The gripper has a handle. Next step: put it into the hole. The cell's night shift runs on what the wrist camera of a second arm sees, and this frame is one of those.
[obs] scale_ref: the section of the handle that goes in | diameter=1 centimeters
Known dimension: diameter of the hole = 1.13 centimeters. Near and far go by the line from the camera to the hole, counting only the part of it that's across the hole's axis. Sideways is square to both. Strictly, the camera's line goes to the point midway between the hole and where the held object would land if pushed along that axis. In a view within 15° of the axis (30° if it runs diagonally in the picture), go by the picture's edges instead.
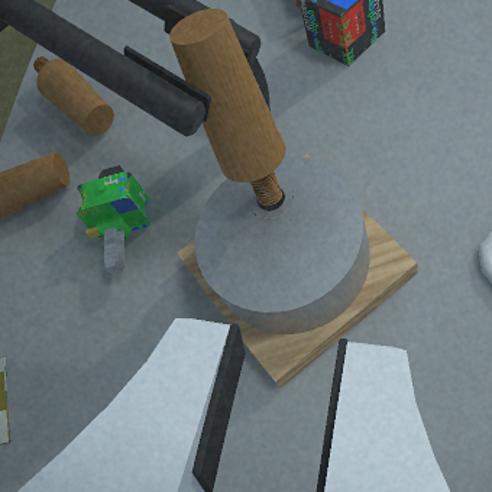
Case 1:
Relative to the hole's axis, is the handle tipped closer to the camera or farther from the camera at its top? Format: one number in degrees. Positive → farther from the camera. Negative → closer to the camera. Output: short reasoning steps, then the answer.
Lower end at (270, 196)
50 mm back along its center line: (228, 99)
If it were straight, that would be at (235, 117)
The difference has a component of 21.3 px farther from the camera
At about 2.24 px/mm, that's 21.3 / 2.24 = 9.5 mm
Its top leans asin(9.5 / 50) = 11° that way, so its lower end points closer to the camera
Answer: 11
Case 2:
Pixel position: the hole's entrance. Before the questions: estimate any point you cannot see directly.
(270, 198)
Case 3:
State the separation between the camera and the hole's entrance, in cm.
23.4 cm
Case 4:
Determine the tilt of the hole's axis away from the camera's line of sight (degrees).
34 degrees
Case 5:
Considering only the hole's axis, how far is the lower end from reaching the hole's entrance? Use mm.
1.0 mm
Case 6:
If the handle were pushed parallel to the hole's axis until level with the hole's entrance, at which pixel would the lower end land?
(271, 197)
